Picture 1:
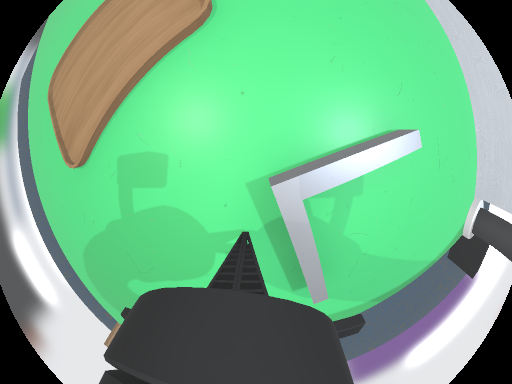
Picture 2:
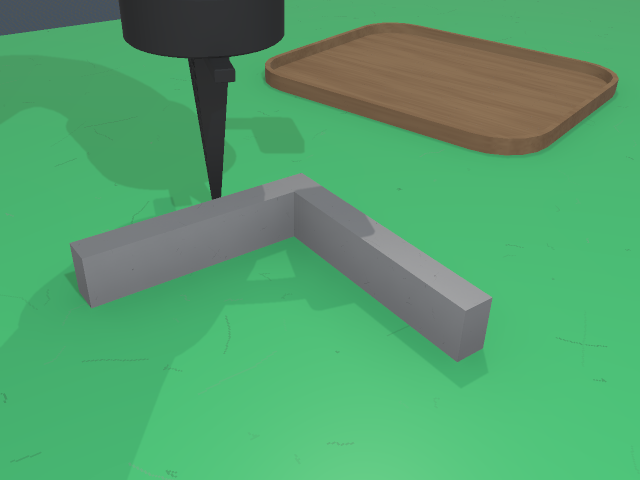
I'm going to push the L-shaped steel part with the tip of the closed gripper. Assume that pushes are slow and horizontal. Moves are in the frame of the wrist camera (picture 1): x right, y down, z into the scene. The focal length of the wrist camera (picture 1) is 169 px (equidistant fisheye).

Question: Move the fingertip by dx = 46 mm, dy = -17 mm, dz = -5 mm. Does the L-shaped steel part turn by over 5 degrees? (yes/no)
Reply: no

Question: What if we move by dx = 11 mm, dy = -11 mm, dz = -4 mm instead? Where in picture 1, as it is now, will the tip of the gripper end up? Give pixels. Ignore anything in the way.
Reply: [258, 221]

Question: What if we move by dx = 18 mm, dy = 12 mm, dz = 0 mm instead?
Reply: [268, 247]
